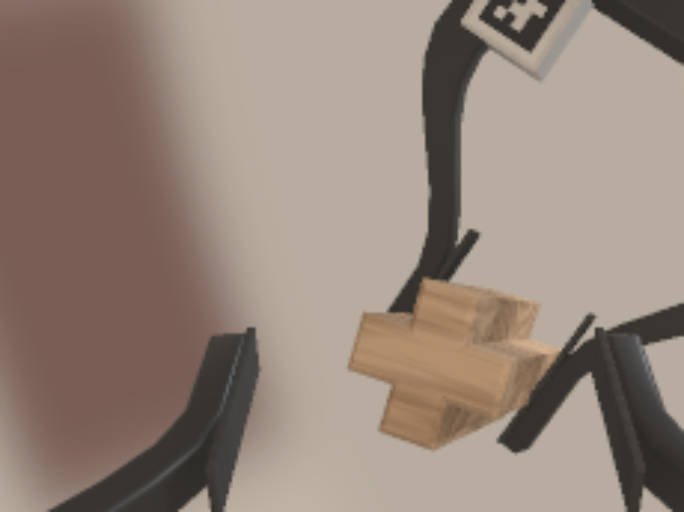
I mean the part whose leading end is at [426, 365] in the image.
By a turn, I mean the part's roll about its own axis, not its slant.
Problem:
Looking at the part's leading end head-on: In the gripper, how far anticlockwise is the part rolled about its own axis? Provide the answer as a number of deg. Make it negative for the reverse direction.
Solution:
18
